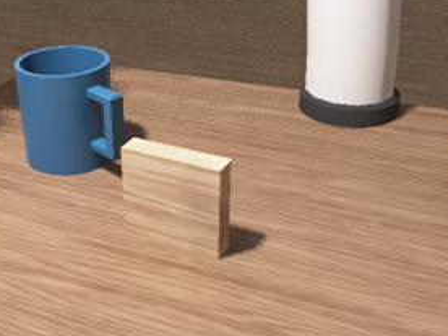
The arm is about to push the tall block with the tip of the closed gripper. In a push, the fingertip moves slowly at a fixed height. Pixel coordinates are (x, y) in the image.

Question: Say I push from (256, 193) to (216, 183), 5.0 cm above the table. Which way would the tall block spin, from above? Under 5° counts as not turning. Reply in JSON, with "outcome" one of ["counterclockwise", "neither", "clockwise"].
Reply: {"outcome": "neither"}

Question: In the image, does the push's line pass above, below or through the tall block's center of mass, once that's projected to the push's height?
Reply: Through it

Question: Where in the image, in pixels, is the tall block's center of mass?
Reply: (175, 197)

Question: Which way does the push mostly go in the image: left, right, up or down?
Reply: left
